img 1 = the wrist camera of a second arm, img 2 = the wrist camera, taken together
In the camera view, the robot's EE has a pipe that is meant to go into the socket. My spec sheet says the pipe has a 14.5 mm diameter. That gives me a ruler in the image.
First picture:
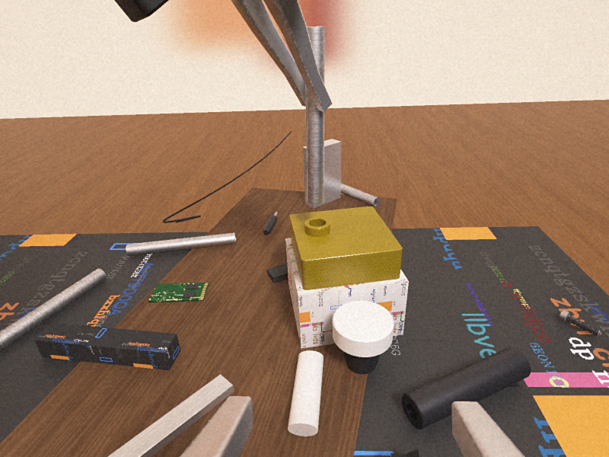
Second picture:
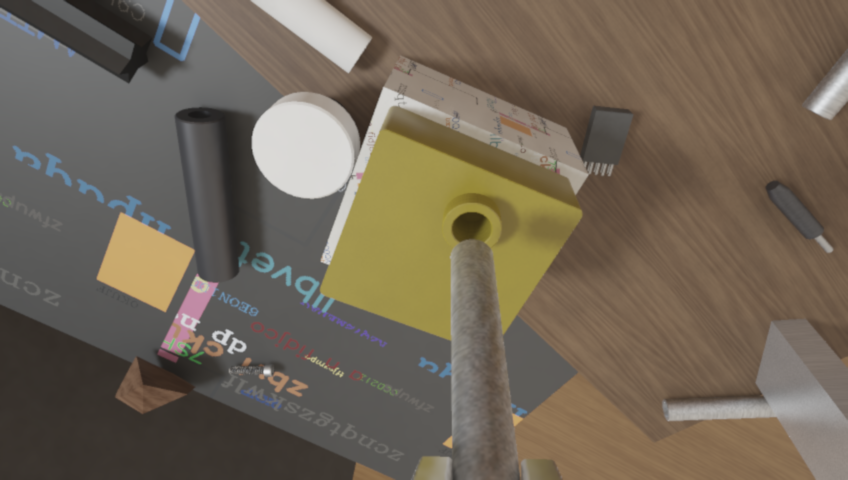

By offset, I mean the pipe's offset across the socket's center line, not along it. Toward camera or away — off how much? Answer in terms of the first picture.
0.9 mm toward the camera.
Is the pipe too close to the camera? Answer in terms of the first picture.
Yes.
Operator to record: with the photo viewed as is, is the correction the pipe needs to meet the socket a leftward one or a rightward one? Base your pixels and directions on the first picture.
Rightward
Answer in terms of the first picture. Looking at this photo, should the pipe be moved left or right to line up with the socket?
It should be moved right.
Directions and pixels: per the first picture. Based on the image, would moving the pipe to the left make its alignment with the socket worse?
Yes
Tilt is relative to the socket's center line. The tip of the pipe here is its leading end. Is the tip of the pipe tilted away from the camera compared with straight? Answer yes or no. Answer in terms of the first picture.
no
